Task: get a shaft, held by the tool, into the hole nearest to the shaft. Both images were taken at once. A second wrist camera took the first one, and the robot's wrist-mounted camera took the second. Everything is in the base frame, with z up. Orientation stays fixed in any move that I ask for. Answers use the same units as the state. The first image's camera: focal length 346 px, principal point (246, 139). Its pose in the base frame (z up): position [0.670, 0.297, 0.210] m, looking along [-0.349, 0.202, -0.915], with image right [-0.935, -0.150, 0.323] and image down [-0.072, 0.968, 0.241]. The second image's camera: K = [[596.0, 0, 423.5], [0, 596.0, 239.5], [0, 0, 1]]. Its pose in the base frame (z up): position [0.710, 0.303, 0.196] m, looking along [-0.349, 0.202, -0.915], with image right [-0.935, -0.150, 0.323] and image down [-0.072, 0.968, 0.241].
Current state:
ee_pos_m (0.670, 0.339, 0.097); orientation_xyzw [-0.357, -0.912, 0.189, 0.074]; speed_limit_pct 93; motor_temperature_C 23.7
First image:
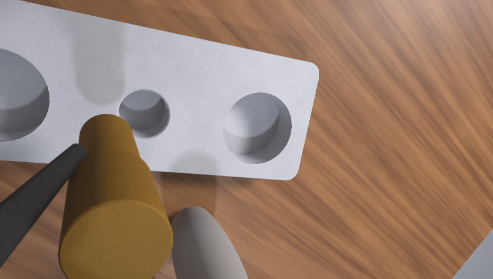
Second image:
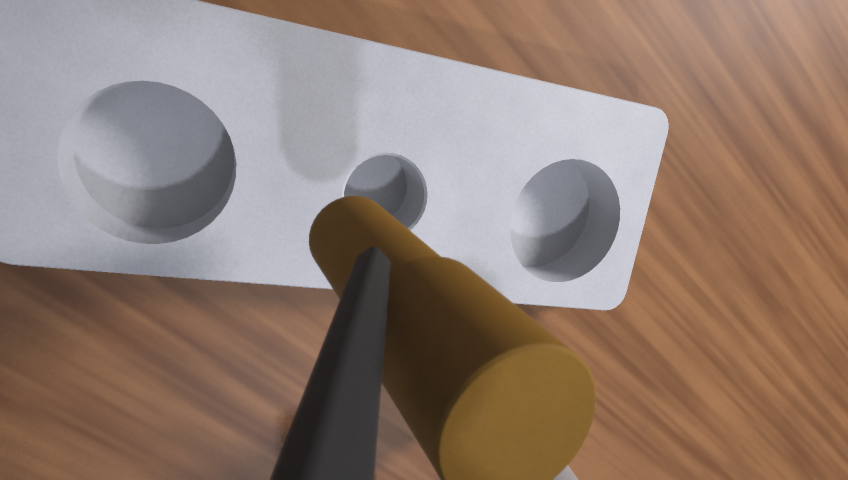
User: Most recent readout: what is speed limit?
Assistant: 93%

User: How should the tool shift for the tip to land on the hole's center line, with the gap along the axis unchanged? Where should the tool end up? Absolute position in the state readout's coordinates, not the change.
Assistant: (0.653, 0.333, 0.097)

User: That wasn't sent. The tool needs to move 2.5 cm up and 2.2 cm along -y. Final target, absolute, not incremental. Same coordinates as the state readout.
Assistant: (0.670, 0.317, 0.122)
